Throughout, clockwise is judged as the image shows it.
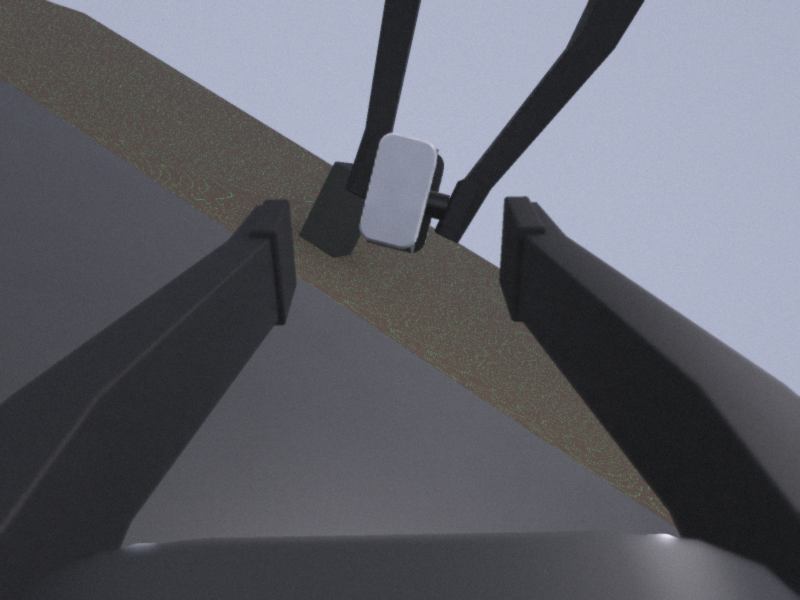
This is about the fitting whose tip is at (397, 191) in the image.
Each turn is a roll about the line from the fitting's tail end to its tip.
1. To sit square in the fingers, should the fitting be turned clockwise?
yes
